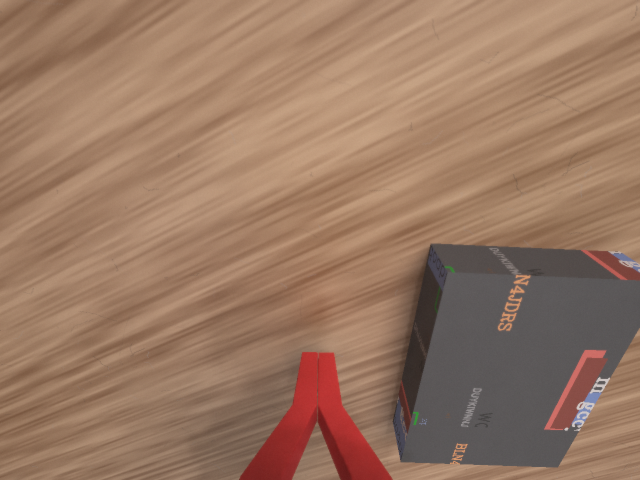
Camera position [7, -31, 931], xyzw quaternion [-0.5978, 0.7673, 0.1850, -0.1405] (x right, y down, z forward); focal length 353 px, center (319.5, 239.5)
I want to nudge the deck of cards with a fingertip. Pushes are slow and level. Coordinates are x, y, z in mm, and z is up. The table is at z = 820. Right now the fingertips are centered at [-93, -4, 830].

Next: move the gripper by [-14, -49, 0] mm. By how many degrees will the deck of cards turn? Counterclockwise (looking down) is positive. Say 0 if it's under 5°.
0

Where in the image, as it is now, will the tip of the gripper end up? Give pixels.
[449, 364]

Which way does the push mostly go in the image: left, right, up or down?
right
